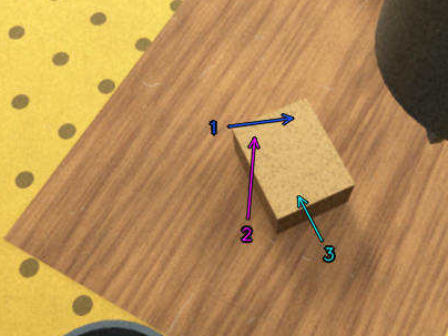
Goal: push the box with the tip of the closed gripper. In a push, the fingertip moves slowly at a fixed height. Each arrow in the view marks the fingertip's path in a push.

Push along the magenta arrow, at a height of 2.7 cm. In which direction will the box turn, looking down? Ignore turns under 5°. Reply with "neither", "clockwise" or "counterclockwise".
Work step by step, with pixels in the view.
The push goes from (248, 218) to (254, 138).
In the view, it goes mostly up.
The center of mass is at (291, 166). Projected to the push's height, it's at (291, 160).
The push's line passes left of the center of mass.
Pushing up, left of the center of mass, turns it clockwise.
Answer: clockwise
